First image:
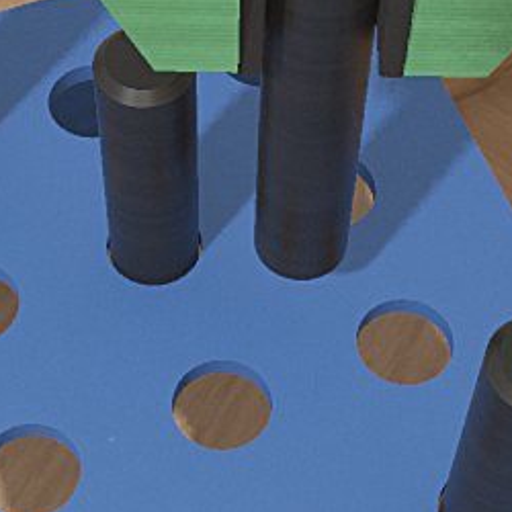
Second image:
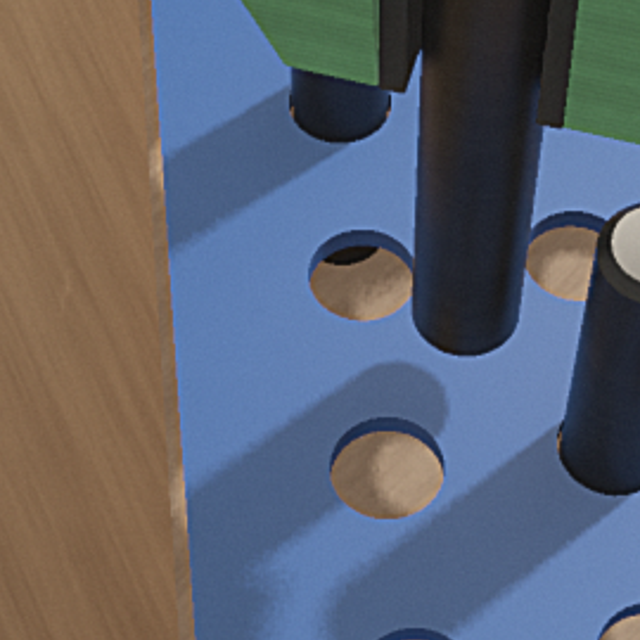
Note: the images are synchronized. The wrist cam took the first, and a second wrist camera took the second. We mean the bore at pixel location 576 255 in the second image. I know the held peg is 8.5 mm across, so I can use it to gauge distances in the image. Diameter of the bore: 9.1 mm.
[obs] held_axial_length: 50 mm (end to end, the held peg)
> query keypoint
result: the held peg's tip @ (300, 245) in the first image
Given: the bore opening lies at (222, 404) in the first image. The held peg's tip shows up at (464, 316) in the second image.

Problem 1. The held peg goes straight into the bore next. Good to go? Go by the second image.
Not yet. Move the held peg 8.3 mm right and 11.8 mm farther from the camera. Then slide it straight in.
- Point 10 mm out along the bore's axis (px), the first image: (222, 352)
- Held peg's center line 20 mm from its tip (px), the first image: (311, 116)
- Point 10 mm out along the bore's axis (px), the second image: (587, 186)
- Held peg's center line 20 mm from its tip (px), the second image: (477, 166)
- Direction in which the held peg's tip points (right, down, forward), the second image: [-0.04, 0.52, 0.86]
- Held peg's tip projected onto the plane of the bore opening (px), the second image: (461, 361)
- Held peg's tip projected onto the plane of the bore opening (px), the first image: (296, 284)
